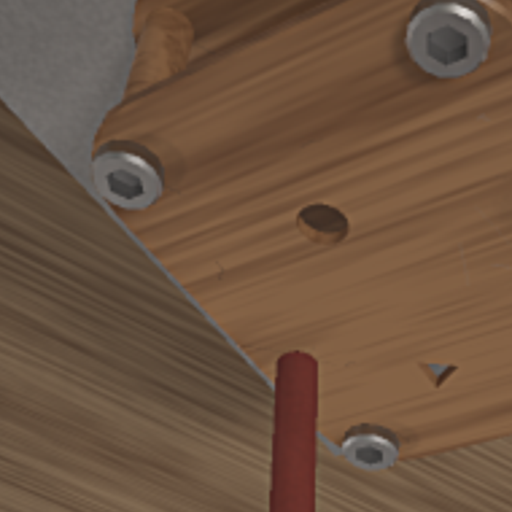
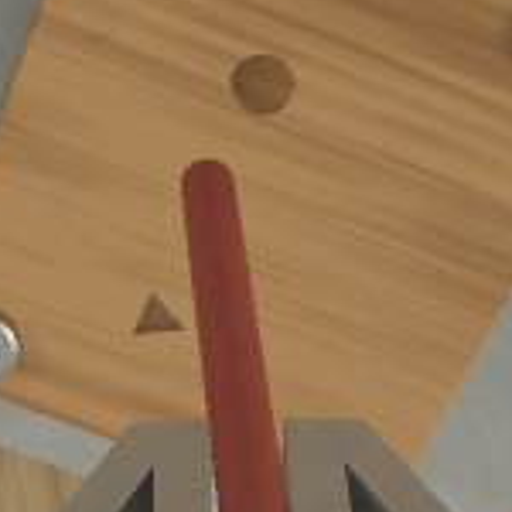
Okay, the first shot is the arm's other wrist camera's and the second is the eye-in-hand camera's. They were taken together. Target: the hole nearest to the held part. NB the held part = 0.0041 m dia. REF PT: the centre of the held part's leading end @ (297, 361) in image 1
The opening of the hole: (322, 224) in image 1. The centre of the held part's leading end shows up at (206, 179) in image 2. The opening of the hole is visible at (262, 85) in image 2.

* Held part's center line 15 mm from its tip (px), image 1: (292, 487)
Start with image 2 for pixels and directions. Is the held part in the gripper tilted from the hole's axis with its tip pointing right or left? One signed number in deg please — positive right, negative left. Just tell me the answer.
-7
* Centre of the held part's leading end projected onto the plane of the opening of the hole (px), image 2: (215, 107)
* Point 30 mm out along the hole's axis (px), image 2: (249, 258)
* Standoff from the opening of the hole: 14 mm
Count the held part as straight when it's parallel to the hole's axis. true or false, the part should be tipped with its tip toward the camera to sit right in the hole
false
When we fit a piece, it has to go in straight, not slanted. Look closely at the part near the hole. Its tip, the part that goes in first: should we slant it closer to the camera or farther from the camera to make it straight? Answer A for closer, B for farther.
B
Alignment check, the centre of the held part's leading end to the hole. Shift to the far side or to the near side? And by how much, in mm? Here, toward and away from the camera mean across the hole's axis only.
Near side, 2 mm
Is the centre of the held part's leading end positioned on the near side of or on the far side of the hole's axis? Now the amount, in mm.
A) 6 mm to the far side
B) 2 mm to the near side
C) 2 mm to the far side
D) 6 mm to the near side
C
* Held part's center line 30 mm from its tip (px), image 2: (239, 414)
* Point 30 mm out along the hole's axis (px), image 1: (273, 478)
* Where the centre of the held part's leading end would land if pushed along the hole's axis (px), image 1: (318, 255)
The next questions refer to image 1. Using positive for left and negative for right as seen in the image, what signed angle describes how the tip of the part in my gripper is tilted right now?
7°
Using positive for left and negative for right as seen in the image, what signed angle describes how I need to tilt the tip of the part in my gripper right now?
-7°
